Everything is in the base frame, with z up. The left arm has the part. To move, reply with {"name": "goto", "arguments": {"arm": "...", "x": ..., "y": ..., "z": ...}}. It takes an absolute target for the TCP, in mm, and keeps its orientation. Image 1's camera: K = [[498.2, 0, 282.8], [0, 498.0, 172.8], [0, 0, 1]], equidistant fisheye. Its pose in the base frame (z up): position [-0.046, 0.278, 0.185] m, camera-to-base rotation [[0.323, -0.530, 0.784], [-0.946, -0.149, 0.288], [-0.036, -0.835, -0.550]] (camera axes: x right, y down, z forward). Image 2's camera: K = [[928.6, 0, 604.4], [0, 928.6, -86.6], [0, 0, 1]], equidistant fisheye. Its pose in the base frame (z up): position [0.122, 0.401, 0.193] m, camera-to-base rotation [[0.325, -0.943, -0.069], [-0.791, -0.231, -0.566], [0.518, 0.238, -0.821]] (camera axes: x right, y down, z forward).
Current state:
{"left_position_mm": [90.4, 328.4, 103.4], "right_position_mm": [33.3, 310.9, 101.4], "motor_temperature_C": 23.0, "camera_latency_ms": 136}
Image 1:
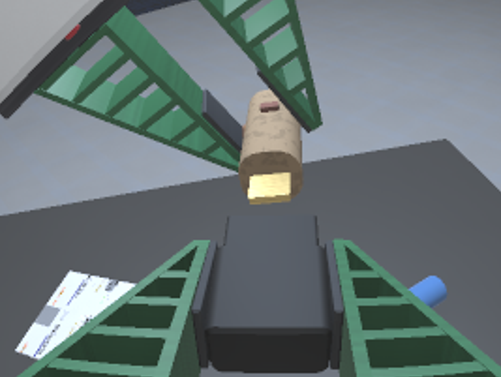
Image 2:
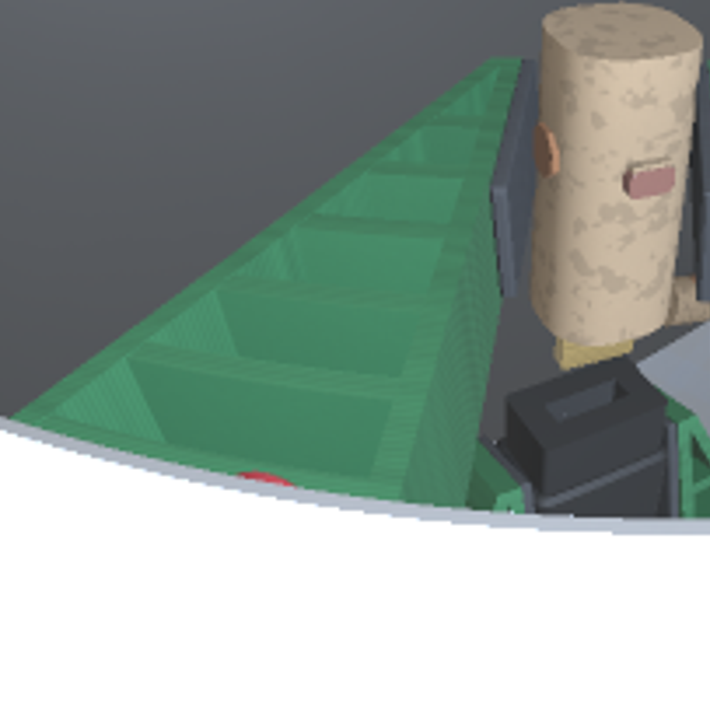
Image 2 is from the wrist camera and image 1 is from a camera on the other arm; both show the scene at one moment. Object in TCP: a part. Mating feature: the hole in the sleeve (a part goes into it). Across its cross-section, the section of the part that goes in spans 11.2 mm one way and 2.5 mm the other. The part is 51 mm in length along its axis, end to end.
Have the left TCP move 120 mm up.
{"name": "goto", "arguments": {"arm": "left", "x": 90.4, "y": 328.4, "z": 223.4}}

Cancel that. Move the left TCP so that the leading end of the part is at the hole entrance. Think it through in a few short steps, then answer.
Now at [90.4, 328.4, 103.4]
Move by [-10.8, -4.7, -2.5]
x: 90.4 - 10.8 = 79.6
y: 328.4 - 4.7 = 323.7
z: 103.4 - 2.5 = 100.9
Answer: {"name": "goto", "arguments": {"arm": "left", "x": 79.6, "y": 323.7, "z": 100.9}}
